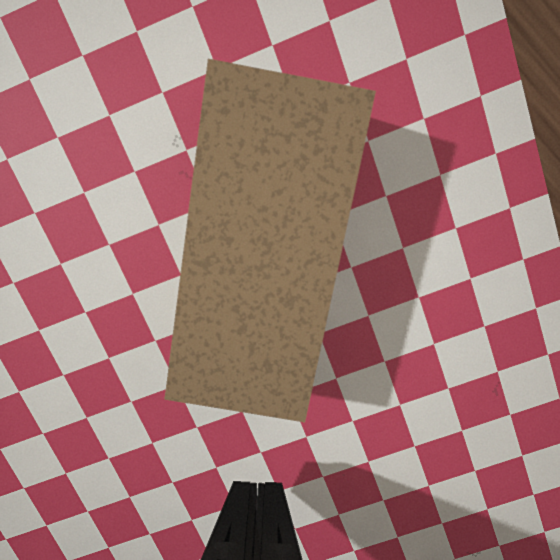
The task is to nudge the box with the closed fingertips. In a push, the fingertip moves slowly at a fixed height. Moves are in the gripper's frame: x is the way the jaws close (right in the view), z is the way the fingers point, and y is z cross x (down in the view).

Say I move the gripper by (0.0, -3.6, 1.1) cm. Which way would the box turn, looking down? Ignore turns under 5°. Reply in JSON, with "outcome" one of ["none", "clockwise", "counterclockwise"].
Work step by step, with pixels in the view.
The push goes from (257, 496) to (261, 360).
In the view, it goes mostly up.
The center of mass is at (263, 251).
The push's line passes through the center of mass.
Pushing up, through the center of mass, slides it with almost no turn.
Answer: {"outcome": "none"}

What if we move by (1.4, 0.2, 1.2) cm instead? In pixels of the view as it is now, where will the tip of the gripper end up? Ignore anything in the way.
(309, 463)

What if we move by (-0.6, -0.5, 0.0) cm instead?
(233, 484)
